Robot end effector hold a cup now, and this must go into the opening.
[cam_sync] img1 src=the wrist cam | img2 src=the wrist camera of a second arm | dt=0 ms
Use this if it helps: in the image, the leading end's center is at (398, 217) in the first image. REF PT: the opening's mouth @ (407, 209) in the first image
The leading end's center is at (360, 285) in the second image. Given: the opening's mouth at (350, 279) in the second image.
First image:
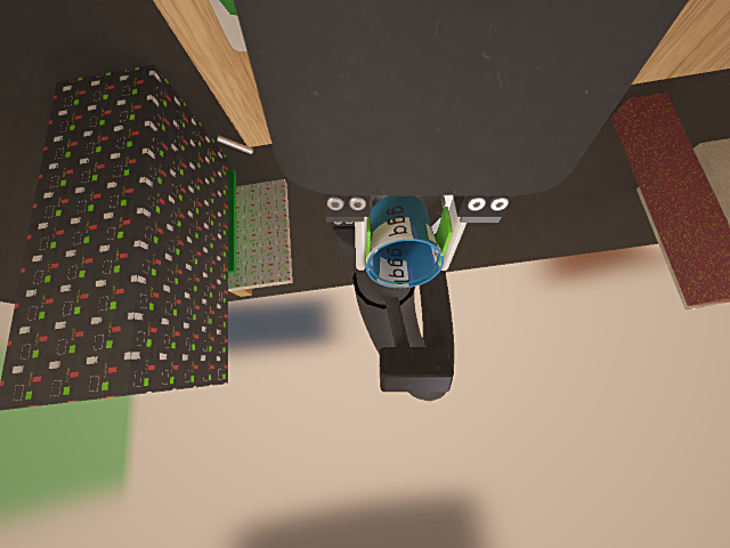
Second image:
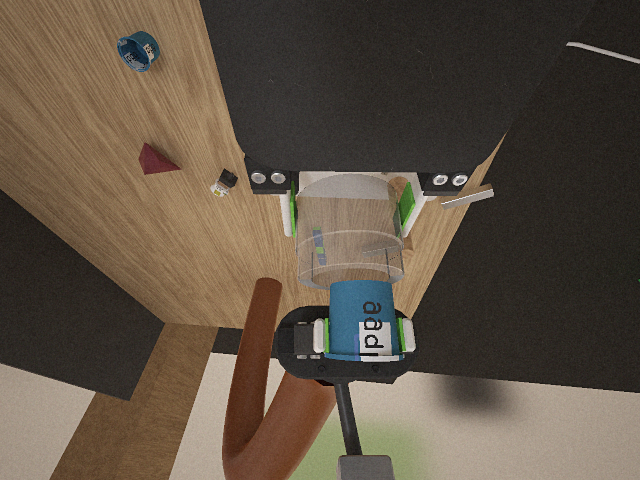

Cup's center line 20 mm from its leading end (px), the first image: (401, 245)
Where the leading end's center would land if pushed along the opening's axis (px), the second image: (360, 278)
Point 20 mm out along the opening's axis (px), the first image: (410, 239)
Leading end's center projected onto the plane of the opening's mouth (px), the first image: (397, 212)
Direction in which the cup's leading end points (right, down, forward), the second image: [0.02, -0.96, 0.29]

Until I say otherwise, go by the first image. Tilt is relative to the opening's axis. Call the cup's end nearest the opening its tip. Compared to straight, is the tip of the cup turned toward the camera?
No

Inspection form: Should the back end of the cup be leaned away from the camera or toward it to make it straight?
The back end should be leaned 4° away from the camera.
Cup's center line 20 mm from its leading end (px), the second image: (361, 327)
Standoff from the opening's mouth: 0.34 cm

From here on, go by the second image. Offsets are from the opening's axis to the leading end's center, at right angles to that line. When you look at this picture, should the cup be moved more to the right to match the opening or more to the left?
left

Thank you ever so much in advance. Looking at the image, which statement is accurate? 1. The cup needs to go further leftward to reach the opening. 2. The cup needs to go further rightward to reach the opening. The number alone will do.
1

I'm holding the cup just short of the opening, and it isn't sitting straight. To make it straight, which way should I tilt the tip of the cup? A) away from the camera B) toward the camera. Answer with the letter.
A

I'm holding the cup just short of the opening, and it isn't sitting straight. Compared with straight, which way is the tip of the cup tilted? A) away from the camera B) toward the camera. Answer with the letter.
B
